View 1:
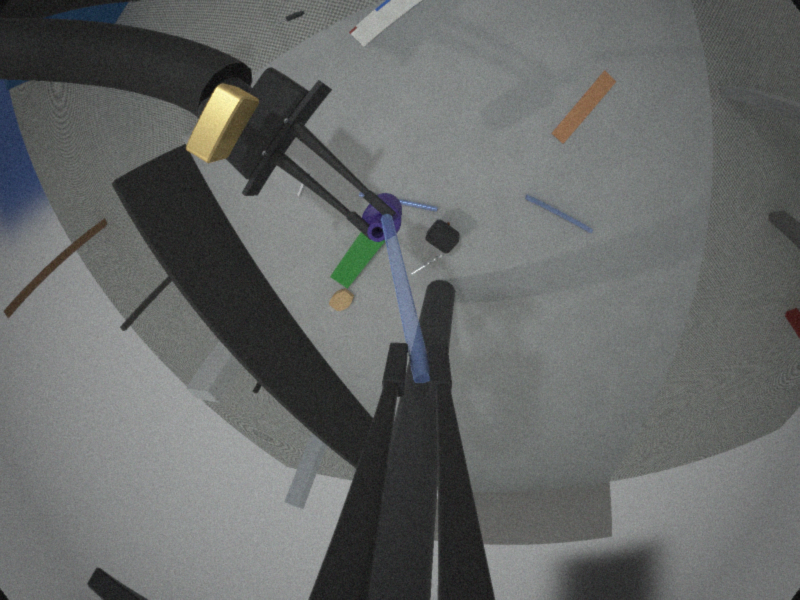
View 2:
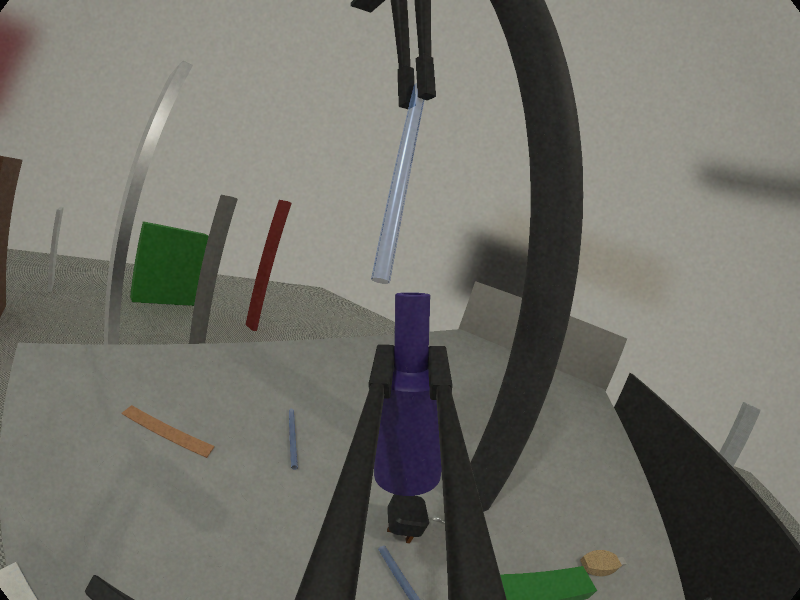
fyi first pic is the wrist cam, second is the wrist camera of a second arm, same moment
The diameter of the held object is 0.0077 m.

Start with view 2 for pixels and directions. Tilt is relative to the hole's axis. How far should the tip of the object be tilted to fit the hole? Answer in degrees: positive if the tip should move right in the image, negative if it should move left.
+9°
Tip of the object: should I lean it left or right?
Right.
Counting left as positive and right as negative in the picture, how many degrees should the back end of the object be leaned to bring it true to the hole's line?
9°
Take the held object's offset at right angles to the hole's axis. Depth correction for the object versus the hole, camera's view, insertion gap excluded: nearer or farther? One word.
farther
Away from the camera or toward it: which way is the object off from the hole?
toward
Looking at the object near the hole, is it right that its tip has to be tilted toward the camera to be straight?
No
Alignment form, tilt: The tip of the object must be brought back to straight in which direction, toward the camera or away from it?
The tip must be brought back 19° away from the camera.
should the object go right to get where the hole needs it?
yes
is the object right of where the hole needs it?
no
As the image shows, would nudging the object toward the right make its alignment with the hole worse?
No
